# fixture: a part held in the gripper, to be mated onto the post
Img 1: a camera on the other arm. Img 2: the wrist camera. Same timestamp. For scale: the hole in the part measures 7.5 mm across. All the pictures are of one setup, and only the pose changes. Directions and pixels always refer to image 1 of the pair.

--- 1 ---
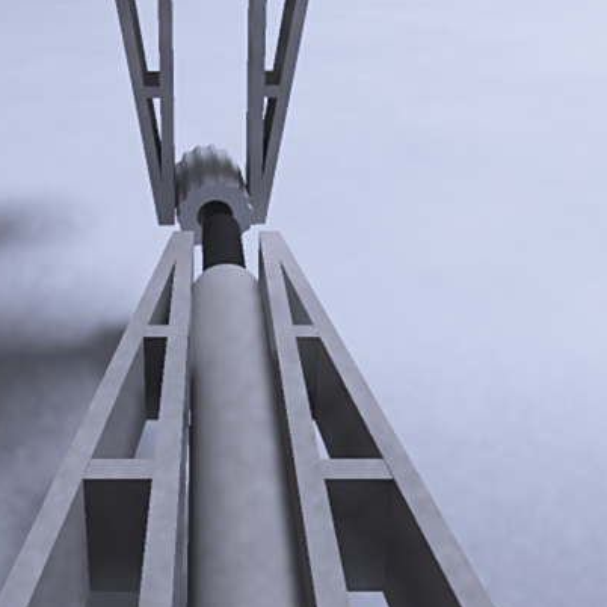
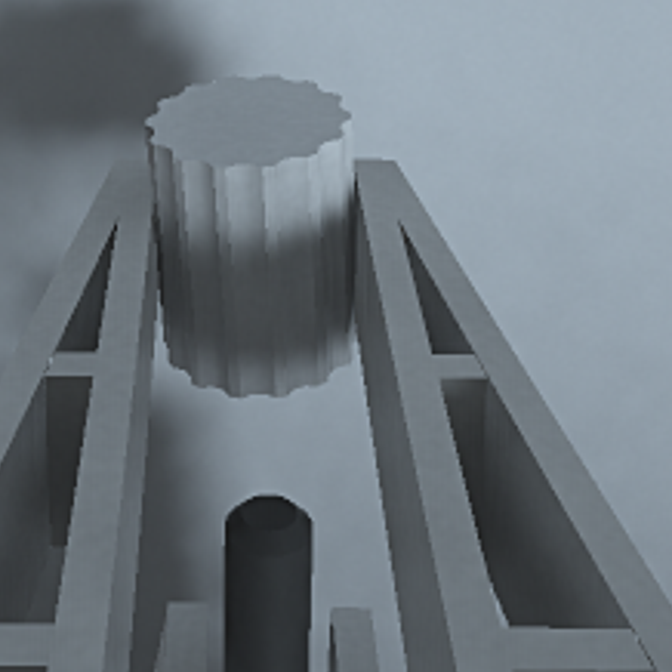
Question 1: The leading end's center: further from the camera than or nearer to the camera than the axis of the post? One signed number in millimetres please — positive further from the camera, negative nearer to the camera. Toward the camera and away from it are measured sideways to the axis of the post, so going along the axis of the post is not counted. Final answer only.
3.8
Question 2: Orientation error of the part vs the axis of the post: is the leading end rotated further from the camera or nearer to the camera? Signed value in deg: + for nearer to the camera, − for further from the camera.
-4.0
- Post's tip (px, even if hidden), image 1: [220, 228]

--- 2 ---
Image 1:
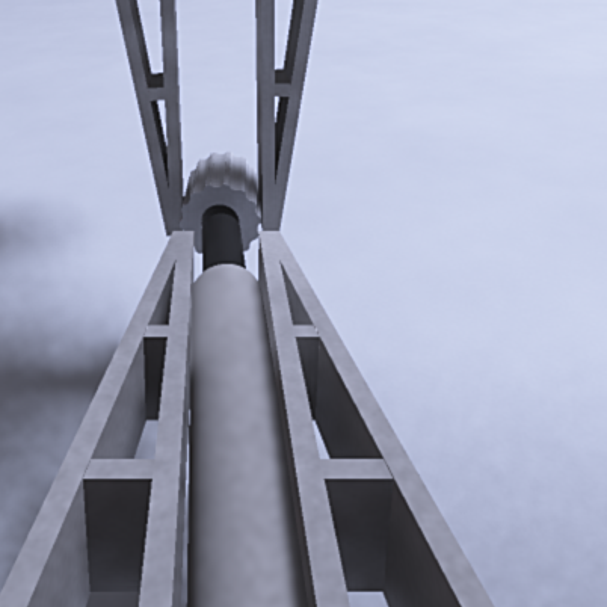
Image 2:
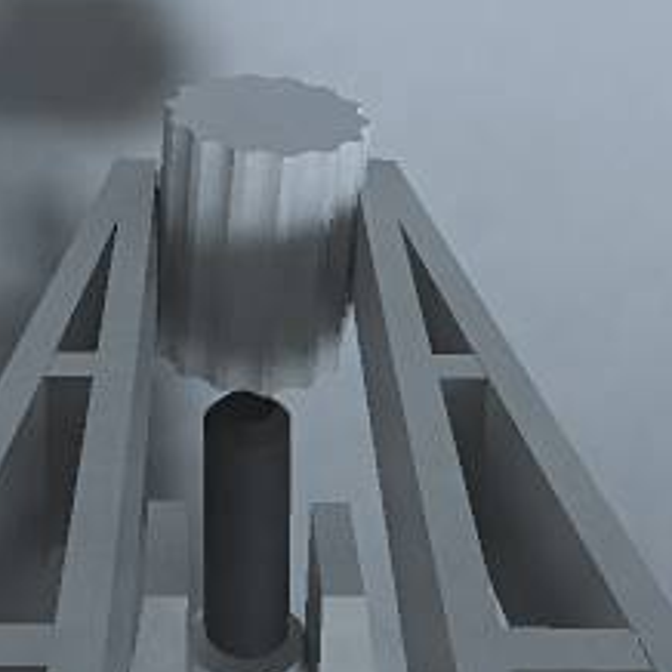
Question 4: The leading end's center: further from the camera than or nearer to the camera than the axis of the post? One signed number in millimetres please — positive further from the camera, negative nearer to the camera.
1.3
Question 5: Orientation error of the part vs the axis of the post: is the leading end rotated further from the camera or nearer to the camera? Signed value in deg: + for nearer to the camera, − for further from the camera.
1.4
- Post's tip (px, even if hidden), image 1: [220, 228]

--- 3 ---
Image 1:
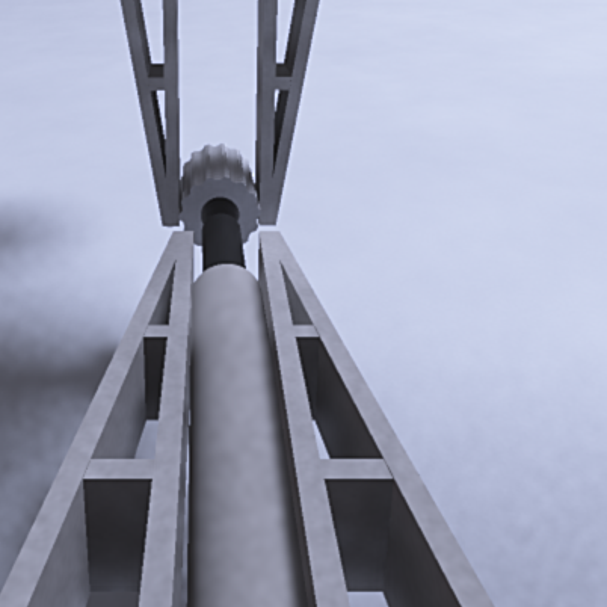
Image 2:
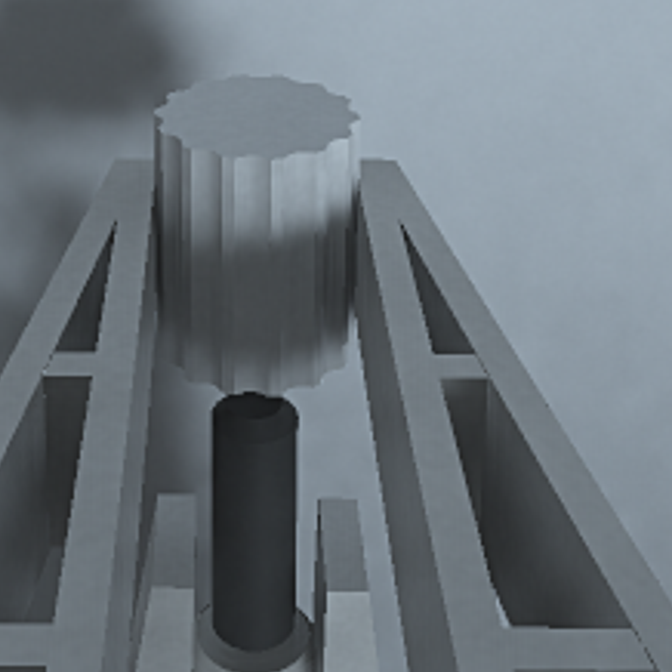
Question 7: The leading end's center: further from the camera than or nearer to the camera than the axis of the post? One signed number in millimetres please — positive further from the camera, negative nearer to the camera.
0.0
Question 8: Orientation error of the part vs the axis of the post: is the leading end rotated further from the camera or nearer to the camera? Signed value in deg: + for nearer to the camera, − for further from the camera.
0.0
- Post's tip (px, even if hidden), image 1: [220, 228]

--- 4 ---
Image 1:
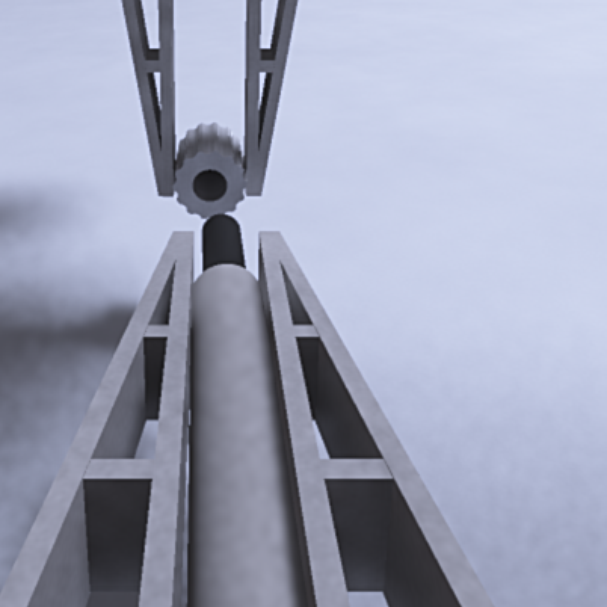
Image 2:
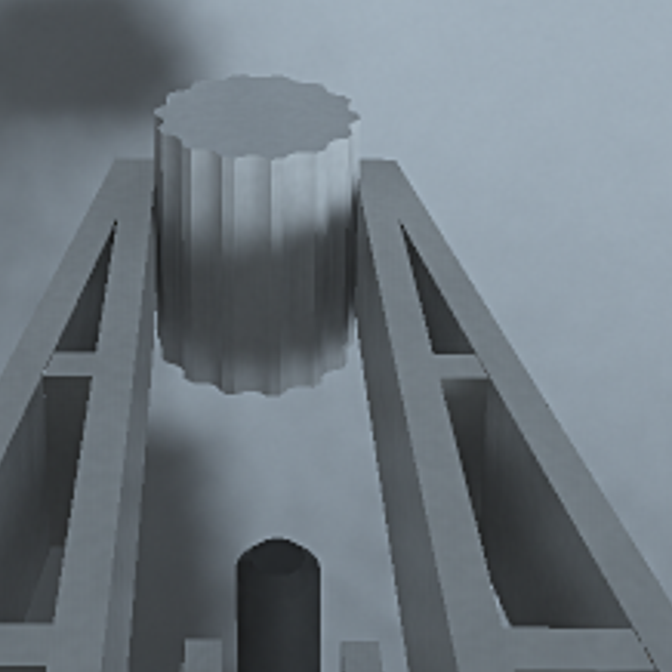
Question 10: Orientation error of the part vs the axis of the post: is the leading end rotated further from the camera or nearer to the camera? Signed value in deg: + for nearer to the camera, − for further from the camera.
-0.7
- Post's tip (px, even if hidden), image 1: [220, 228]

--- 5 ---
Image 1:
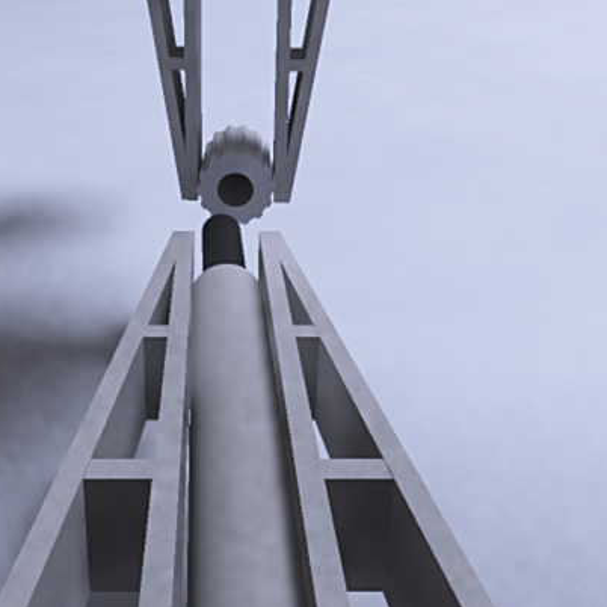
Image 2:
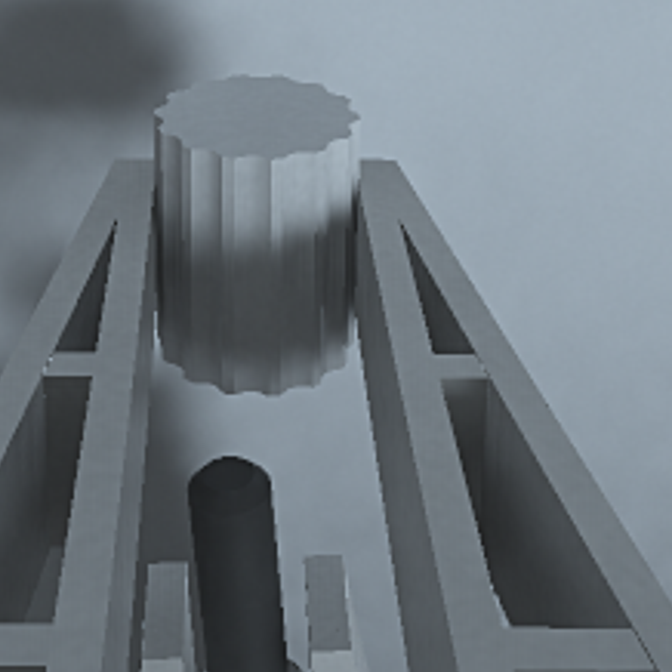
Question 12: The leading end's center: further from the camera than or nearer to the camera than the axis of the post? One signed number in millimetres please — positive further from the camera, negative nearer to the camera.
-1.4
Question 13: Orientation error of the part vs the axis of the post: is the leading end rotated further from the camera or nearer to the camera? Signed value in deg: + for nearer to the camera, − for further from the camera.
0.7
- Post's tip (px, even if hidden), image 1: [220, 228]
